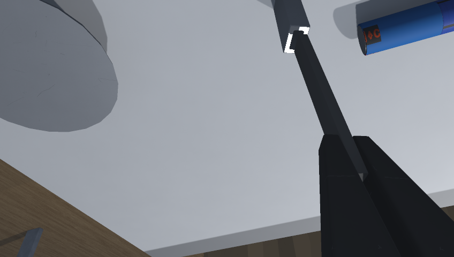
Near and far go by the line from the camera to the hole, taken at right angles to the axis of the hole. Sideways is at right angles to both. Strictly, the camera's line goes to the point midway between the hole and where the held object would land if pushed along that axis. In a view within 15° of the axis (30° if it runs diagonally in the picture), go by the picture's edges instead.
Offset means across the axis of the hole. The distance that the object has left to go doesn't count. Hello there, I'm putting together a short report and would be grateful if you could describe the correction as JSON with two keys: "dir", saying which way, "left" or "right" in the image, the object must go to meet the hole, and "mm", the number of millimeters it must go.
{"dir": "left", "mm": 1.5}
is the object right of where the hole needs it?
yes
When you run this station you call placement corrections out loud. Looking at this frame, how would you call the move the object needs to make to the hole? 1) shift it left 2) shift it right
1
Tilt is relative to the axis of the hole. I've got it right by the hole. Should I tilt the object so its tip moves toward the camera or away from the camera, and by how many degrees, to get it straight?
Tip away from the camera, 2°
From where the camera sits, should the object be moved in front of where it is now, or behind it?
behind
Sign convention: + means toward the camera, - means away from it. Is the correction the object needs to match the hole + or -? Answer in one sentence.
The correction is -.
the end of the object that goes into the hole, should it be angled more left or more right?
right
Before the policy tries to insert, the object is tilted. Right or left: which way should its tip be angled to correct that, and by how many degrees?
Right, 3 degrees
